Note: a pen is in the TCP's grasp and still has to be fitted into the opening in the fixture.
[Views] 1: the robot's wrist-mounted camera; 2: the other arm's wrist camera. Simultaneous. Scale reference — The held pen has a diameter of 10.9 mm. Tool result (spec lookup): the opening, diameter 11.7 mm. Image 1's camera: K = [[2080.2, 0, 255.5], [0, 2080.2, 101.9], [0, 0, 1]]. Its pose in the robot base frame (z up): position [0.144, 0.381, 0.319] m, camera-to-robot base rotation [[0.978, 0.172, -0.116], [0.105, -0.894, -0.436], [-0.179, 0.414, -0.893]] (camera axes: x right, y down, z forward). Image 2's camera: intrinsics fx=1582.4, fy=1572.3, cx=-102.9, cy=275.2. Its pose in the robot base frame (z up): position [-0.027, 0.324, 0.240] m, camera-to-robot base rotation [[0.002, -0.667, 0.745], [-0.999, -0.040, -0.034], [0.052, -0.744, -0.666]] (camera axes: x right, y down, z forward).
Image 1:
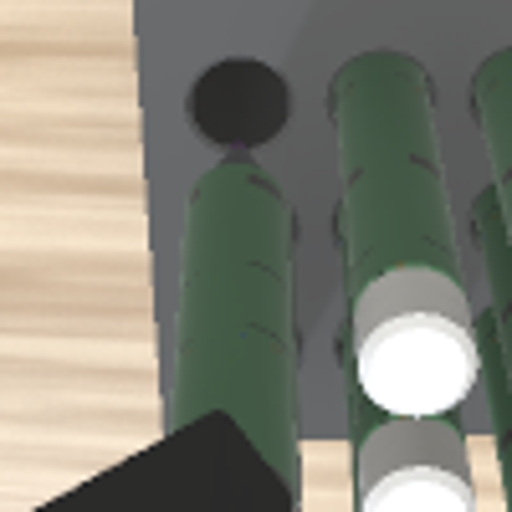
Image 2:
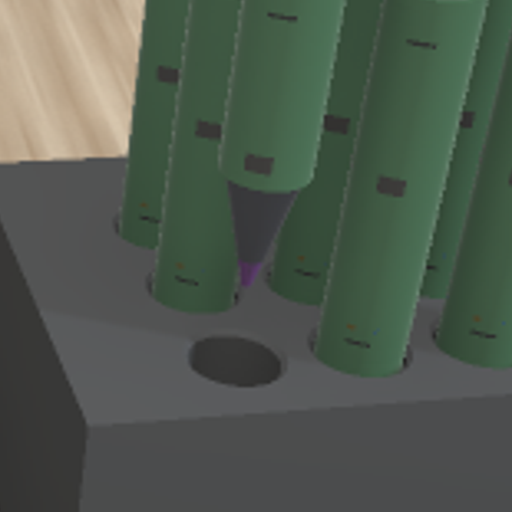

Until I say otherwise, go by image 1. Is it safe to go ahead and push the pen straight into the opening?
Yes. It's lined up and straight, so push it straight in.
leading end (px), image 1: [238, 144]
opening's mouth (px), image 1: [240, 106]
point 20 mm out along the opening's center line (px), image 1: [239, 183]
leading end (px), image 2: [246, 284]
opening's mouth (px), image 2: [235, 356]
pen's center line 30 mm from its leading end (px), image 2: [283, 58]
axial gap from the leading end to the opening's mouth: 10.9 mm
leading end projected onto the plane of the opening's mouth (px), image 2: [233, 357]
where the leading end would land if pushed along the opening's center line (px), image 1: [238, 104]
